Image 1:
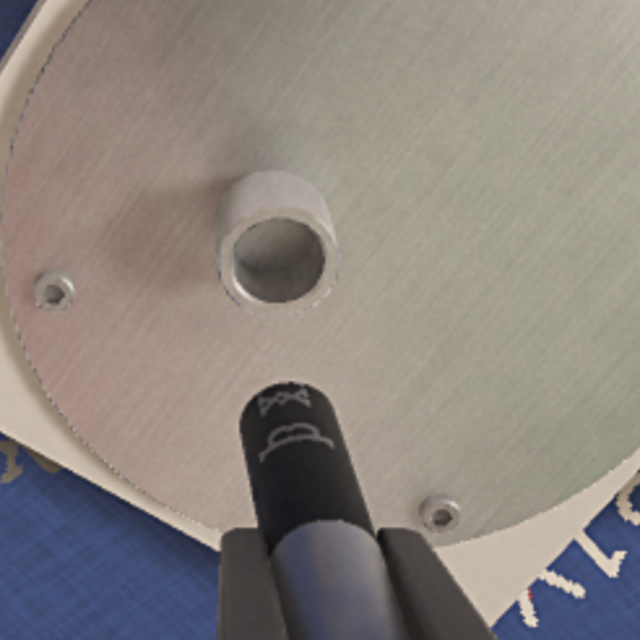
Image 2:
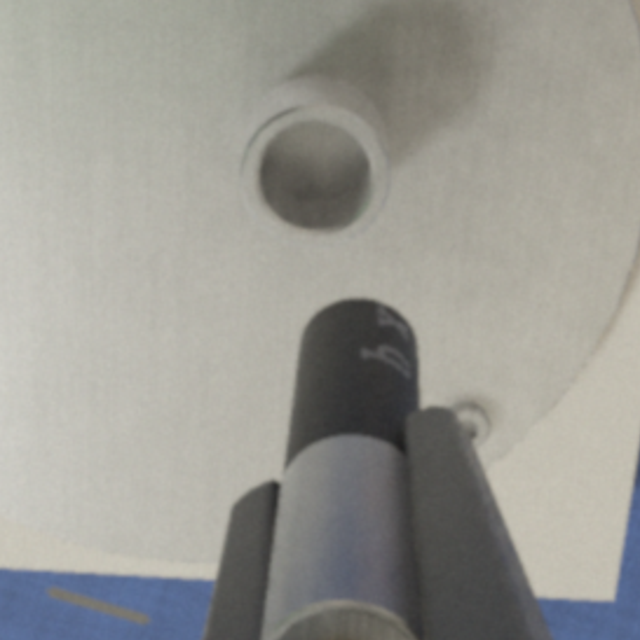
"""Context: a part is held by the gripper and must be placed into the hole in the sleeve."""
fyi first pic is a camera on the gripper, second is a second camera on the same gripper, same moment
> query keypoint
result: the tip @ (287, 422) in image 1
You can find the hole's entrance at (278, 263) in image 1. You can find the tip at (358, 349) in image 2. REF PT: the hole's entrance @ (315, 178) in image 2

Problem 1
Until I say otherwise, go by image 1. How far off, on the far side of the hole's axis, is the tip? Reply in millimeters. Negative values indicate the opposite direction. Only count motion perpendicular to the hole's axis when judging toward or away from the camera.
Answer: -3.4
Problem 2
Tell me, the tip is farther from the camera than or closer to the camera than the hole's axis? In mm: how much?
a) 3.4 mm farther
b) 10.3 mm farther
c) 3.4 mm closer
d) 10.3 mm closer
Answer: c
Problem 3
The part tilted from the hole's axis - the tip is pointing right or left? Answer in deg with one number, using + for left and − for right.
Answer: 3
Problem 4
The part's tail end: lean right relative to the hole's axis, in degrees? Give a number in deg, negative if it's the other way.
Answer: 3
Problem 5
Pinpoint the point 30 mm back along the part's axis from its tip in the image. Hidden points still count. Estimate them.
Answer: (337, 615)
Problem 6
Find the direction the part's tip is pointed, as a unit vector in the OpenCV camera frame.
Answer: [-0.02, -0.36, 0.93]
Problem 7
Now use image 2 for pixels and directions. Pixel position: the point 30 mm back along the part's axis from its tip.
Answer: (350, 543)
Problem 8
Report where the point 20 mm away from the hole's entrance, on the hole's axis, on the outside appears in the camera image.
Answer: (314, 238)
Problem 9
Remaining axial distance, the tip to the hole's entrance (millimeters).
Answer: 45.1 mm
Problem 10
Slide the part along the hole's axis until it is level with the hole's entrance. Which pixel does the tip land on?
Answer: (349, 187)
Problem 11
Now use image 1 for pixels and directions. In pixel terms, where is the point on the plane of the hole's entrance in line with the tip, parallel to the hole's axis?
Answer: (258, 245)
